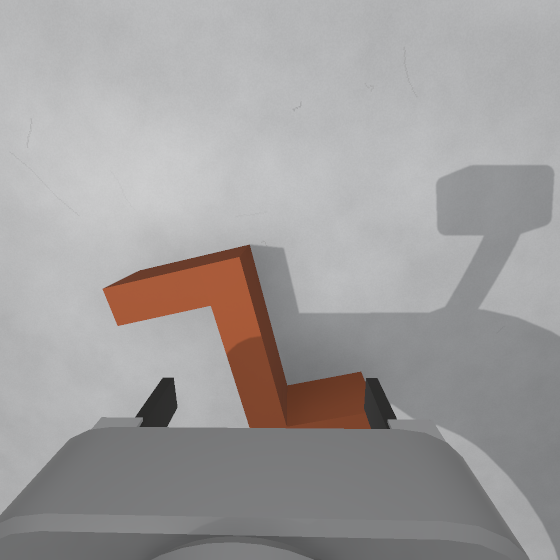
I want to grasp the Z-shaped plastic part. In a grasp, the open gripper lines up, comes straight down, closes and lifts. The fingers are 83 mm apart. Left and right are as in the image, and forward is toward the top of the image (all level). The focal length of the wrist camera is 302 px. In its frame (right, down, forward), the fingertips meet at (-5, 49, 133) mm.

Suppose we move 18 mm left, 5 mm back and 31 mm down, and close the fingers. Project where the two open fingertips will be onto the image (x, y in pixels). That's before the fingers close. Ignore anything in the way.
(164, 362) and (315, 363)

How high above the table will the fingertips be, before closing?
17 mm

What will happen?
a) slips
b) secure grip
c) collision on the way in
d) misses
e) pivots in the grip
b

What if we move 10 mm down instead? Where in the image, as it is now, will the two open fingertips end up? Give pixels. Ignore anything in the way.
(183, 377) and (359, 378)

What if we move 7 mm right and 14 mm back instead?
(194, 417) and (378, 418)

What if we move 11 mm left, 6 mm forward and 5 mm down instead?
(155, 372) and (337, 372)

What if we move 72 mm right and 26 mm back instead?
(335, 443) and (520, 444)

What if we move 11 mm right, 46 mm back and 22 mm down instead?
(217, 439) and (368, 440)

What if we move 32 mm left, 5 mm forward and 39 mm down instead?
(145, 338) and (291, 338)

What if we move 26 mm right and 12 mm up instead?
(228, 410) and (436, 411)
